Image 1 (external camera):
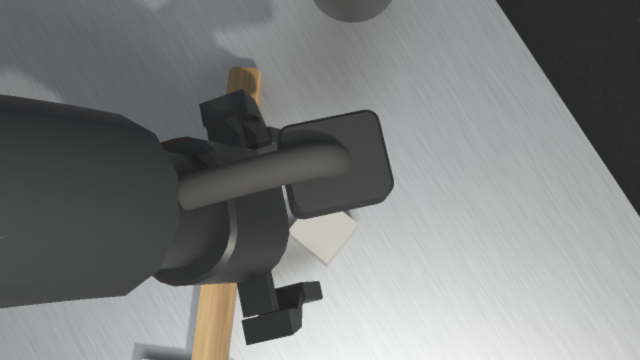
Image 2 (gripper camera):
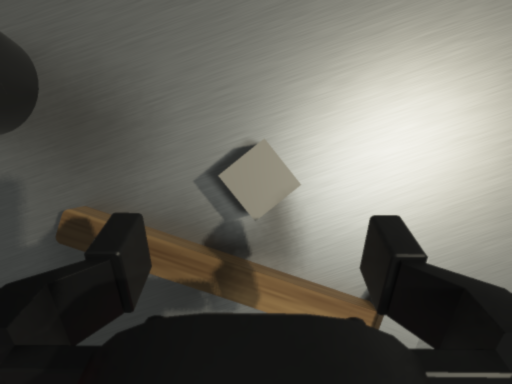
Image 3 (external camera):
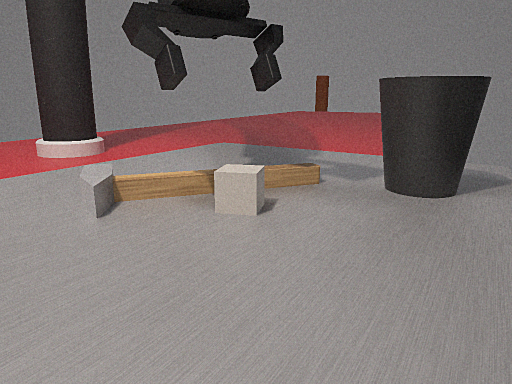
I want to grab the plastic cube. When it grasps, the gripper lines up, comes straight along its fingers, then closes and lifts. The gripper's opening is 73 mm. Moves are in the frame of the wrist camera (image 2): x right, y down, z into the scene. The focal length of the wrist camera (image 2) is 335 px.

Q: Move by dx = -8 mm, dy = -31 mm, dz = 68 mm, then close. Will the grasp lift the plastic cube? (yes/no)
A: yes
